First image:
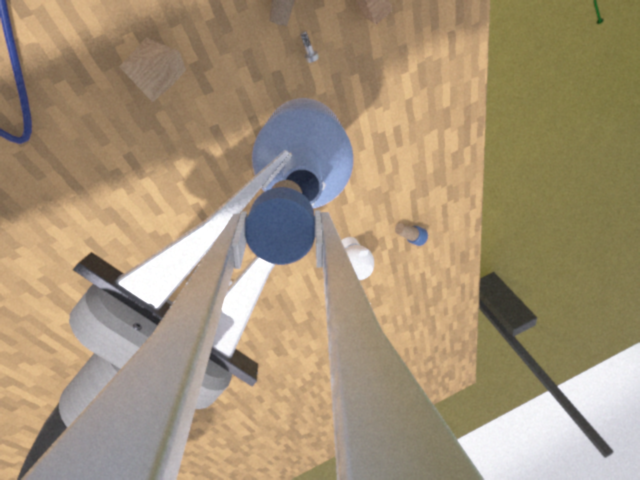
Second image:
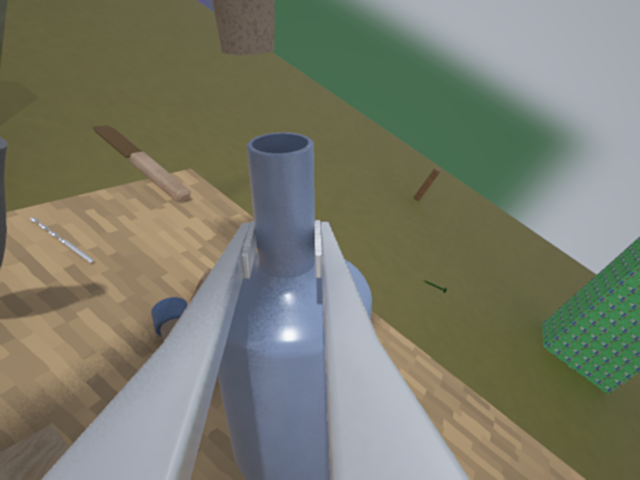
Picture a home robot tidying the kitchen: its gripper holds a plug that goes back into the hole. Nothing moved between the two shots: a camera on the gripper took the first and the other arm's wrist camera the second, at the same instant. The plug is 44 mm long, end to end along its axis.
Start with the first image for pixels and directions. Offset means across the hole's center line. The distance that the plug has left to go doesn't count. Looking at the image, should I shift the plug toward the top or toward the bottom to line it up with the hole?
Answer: Shift it toward the bottom of the image.

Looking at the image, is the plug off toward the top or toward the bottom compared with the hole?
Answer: It's off toward the top of the image.

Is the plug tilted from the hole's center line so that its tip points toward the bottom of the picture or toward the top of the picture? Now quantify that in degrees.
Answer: 0°
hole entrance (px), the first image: [301, 186]
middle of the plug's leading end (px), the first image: [285, 196]
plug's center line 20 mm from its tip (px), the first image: [283, 210]
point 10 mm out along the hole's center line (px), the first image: [301, 192]
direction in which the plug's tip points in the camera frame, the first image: [-0.02, -0.37, 0.93]
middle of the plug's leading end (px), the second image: [248, 50]
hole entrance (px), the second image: [280, 143]
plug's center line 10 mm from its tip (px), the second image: [244, 8]
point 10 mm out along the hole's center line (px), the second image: [278, 110]
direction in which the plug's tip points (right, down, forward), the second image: [0.01, 0.85, 0.53]
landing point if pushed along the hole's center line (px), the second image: [256, 145]
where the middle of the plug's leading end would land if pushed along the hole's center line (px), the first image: [288, 180]

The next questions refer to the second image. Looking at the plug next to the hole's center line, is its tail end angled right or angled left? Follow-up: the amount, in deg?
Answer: 0°
